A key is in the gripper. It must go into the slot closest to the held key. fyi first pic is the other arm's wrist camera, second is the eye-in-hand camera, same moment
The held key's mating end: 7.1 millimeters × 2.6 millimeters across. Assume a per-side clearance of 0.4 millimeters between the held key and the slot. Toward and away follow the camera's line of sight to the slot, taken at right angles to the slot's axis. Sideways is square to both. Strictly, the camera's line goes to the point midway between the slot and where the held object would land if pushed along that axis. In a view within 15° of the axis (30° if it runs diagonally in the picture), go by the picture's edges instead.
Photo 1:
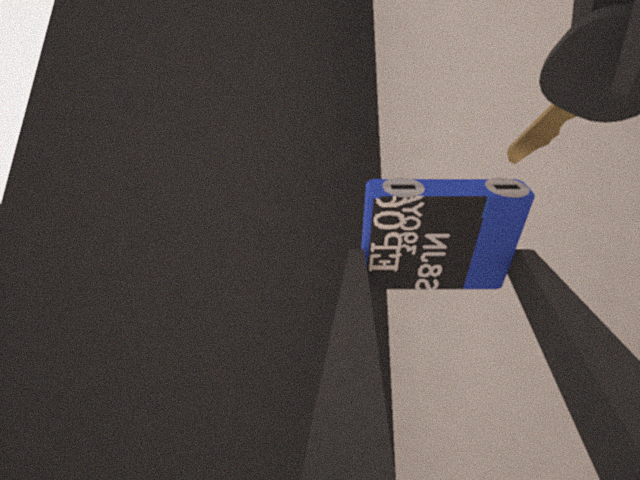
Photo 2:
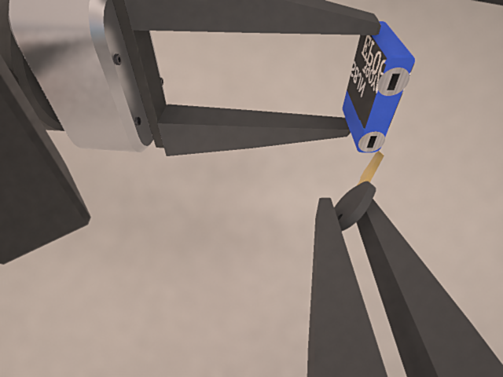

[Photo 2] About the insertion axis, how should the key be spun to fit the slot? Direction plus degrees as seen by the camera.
CCW 25°
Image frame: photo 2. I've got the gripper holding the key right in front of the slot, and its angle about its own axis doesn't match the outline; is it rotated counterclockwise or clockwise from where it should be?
It's rotated 25° clockwise from where it should be.
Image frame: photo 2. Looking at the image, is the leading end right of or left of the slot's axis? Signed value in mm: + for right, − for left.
1.2
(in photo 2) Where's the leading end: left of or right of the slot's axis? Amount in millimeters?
1.2 mm right
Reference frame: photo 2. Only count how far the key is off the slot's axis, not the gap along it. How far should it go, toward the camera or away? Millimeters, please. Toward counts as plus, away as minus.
+0.8 mm
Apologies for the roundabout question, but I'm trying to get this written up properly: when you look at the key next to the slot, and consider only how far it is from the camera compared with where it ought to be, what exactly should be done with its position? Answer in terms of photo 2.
Move it closer to the camera
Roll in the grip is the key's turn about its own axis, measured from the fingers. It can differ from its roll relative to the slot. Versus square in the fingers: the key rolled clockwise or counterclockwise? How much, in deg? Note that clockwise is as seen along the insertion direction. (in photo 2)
22° clockwise
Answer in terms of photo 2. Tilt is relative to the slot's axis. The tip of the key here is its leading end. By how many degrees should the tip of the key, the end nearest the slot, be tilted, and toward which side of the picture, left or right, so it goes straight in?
32° to the left
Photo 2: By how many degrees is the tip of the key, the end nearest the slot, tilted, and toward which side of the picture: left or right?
32° to the right
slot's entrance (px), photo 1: (506, 187)
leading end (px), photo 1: (512, 159)
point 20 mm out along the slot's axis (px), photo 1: (526, 124)
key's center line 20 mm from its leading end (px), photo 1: (557, 118)
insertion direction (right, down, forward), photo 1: [0.00, 0.81, 0.58]
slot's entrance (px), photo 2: (371, 142)
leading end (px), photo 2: (379, 153)
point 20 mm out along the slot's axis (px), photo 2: (383, 169)
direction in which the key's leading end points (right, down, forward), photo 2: [0.55, -0.69, 0.47]
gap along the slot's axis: 8.6 mm
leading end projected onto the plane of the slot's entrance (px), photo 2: (374, 142)
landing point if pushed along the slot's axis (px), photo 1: (505, 185)
